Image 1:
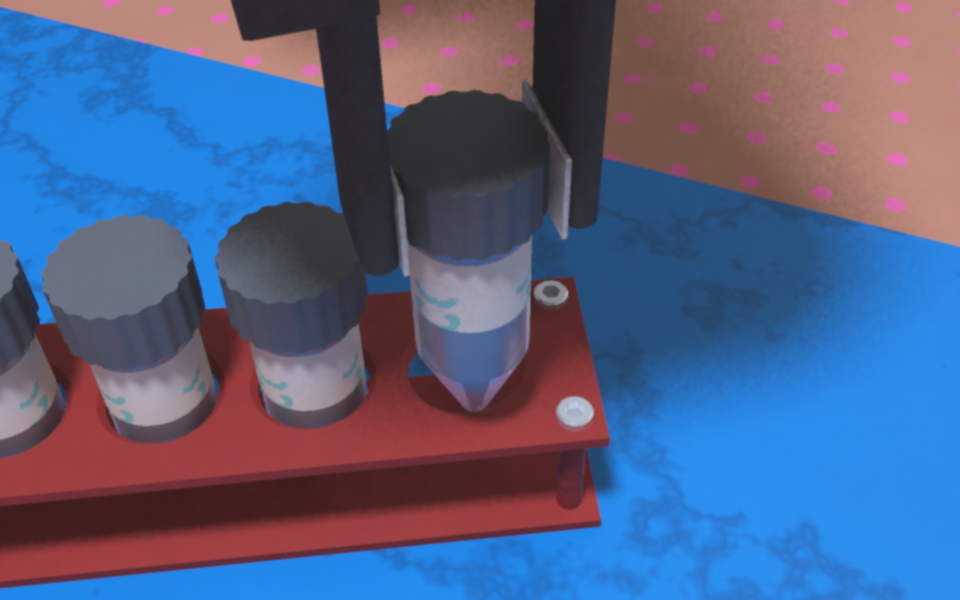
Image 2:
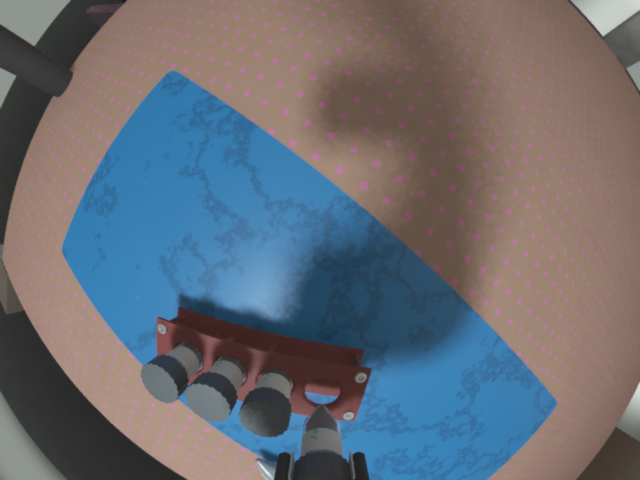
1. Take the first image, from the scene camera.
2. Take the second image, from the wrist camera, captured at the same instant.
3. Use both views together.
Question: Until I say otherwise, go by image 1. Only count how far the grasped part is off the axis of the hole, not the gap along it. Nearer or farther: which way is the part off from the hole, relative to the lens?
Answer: Nearer
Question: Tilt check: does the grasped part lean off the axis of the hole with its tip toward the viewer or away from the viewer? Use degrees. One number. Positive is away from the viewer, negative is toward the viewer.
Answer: 0.0
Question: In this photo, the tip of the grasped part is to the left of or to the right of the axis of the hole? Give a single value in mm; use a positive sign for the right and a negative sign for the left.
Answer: 2
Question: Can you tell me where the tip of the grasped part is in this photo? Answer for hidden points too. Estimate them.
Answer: (474, 400)
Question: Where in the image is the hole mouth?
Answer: (462, 365)
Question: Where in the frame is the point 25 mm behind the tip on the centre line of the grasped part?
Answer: (471, 308)
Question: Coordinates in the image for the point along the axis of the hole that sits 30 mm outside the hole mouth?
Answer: (457, 252)
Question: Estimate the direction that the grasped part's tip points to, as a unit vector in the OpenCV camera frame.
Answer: [0.01, 0.68, 0.73]
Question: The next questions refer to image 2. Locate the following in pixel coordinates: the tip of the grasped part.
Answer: (321, 407)
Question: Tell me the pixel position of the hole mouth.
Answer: (322, 393)
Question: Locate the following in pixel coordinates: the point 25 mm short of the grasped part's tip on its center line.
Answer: (321, 434)
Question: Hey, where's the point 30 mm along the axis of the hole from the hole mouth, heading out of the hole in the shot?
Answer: (322, 425)
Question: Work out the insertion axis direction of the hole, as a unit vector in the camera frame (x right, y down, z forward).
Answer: [0.00, 0.00, 1.00]
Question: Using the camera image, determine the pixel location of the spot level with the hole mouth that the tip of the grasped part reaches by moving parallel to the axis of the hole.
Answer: (321, 405)
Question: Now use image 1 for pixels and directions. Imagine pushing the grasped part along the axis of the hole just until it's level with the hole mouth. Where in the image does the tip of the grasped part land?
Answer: (474, 405)
